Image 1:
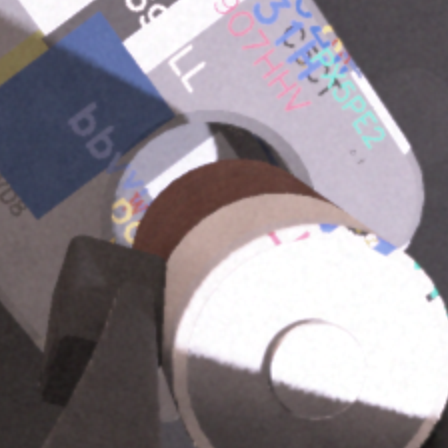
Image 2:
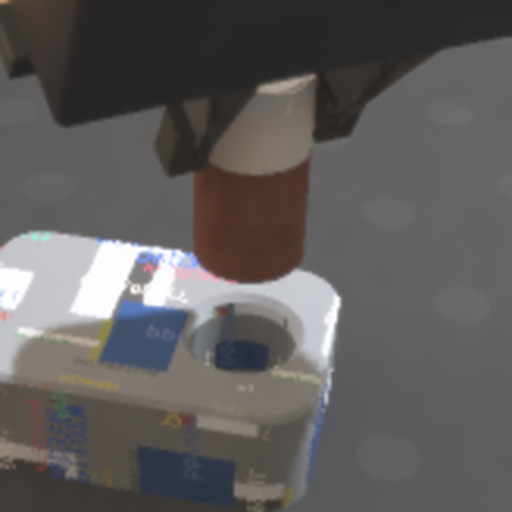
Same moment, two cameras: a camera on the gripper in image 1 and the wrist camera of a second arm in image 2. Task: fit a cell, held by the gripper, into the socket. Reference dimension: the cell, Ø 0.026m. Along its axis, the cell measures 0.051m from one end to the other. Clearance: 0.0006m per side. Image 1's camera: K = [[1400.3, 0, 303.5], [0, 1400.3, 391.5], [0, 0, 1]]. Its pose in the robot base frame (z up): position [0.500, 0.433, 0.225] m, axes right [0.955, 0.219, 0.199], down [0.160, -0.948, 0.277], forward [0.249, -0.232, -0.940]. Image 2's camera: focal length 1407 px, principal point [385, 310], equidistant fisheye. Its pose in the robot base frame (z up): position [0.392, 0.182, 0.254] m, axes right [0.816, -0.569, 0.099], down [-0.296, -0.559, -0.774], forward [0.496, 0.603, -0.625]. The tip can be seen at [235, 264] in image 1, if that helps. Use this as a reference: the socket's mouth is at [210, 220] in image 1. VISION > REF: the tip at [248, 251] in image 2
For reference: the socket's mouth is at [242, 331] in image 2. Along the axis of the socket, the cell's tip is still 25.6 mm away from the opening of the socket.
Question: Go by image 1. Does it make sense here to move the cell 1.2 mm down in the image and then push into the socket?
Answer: Not yet. That move goes the wrong way. Shift the cell 1.2 mm up in the image. Then push it straight in.
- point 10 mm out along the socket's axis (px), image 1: [221, 233]
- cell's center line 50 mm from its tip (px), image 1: [315, 368]
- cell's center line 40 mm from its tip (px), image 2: [254, 104]
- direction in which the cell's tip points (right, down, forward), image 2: [-0.09, 0.77, 0.63]
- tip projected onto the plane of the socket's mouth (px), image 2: [244, 334]
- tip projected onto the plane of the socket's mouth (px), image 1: [207, 229]
